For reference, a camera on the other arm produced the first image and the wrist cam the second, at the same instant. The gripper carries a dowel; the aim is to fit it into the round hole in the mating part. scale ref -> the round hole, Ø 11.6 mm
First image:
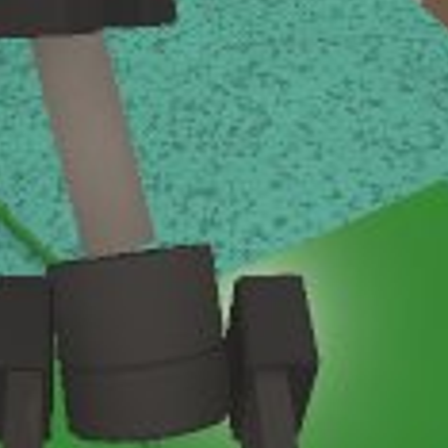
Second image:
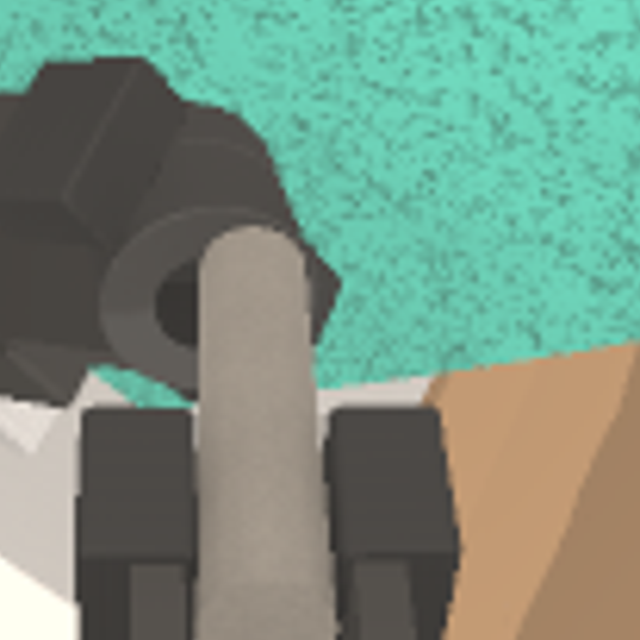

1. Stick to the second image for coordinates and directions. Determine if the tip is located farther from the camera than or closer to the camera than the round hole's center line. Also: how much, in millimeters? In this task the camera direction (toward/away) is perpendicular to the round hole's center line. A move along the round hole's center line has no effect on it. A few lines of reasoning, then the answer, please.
The second image: tip at (252, 272), round hole at (210, 303)
The first image: tip at (119, 247), round hole at (128, 254)
Let g be the gap along the axis, d the offset away from the second image's camera, and s the offset to the right in the second image
s ≈ 5.0 mm
In the second image it looks -1.8 mm out along the axis: 0.58 g + 0.81 d - 0.02 s = -1.8
In the first image it looks 1.2 mm out along the axis: 1.0 g - 0.01 d + 0.03 s = 1.2
Solving: g = 1.0 mm, d = -2.8 mm
Answer: Closer, 2.8 mm
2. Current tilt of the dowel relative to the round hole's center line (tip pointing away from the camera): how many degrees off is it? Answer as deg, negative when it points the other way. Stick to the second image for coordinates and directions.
4
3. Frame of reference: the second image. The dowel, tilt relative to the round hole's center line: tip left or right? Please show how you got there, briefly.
Tip at (252, 272)
50 mm back along its center line: (265, 615)
If it were straight, that would be at (372, 619)
The difference has a component of 99.9 px left
At about 13.2 px/mm, that's 99.9 / 13.2 = 7.6 mm
Its tail end leans asin(7.6 / 50) = 9° that way, so its tip points right
Answer: Right
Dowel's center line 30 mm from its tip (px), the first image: (68, 43)
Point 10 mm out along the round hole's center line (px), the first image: (119, 182)
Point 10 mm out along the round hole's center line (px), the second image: (227, 360)
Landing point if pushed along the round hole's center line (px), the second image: (250, 266)
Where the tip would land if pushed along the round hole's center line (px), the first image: (120, 254)
